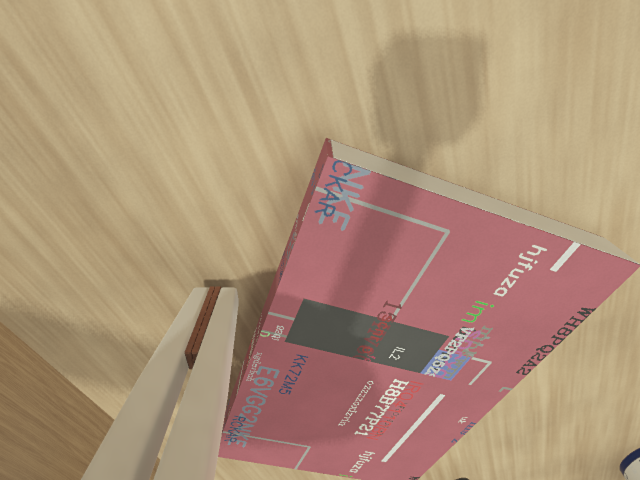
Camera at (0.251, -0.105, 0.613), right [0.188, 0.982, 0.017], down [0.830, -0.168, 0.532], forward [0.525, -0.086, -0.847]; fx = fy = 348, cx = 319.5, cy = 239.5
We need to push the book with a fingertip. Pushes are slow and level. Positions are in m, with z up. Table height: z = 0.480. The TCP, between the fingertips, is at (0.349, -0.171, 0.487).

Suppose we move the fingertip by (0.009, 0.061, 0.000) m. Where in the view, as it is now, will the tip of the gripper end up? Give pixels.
(348, 288)

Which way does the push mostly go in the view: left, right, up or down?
right

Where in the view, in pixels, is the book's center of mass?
(379, 362)

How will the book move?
It slides, and turns clockwise by about 20° (seen from above).
